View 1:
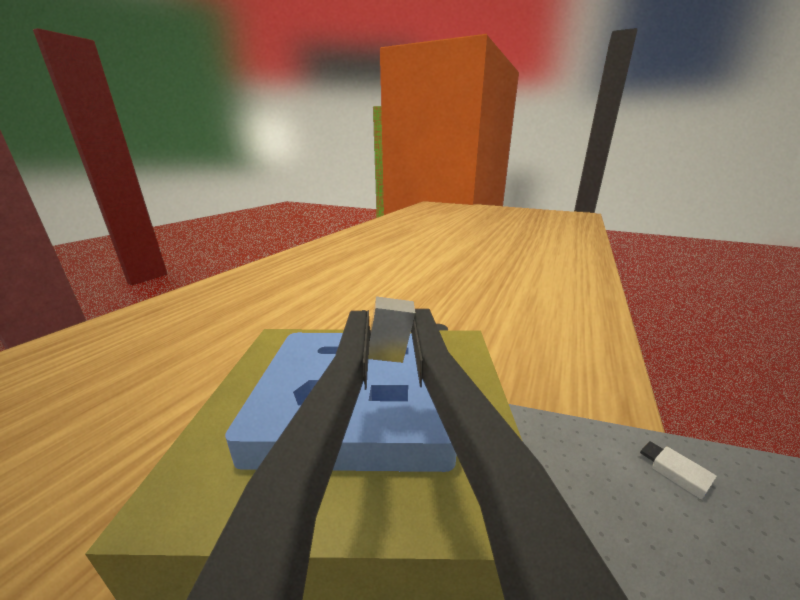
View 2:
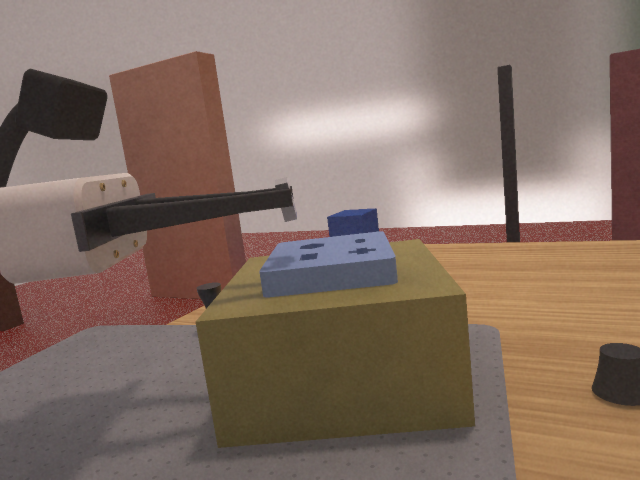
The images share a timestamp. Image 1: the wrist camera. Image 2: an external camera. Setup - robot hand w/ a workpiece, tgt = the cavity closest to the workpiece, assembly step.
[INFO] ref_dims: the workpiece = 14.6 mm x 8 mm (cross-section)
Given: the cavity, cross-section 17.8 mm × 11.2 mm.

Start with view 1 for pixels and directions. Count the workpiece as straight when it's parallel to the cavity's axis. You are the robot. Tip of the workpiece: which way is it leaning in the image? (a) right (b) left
b
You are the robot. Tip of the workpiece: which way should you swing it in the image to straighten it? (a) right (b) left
a
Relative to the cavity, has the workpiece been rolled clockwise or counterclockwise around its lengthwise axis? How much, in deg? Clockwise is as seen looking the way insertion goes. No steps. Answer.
5° counterclockwise
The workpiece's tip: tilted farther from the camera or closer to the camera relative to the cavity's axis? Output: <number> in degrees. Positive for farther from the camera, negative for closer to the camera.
7
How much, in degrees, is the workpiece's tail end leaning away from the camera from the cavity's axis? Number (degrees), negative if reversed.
-7
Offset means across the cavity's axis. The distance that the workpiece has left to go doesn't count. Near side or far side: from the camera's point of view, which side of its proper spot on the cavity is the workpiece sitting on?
Near side
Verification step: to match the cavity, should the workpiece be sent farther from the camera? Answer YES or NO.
YES
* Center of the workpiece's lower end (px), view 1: [384, 354]
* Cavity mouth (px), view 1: [389, 392]
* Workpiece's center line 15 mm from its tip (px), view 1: [391, 324]
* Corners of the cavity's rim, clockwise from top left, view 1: [371, 384], [408, 385], [408, 401], [368, 401]
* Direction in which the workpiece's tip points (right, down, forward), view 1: [-0.19, 0.84, 0.50]
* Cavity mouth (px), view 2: [308, 256]
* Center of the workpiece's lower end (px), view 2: [290, 217]
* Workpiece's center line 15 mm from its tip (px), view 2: [285, 195]
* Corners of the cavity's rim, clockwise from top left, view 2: [301, 254], [318, 252], [316, 258], [299, 260]
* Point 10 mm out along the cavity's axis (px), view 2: [306, 241]
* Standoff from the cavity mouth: 27 mm
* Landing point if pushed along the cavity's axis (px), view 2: [296, 257]
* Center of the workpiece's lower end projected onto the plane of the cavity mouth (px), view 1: [386, 405]
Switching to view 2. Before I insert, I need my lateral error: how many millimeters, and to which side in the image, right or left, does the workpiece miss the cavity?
8 mm, left
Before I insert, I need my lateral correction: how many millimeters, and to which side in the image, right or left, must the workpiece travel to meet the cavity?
8 mm, right
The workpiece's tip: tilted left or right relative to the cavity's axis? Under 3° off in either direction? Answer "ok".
Right
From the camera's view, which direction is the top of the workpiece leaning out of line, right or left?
Left
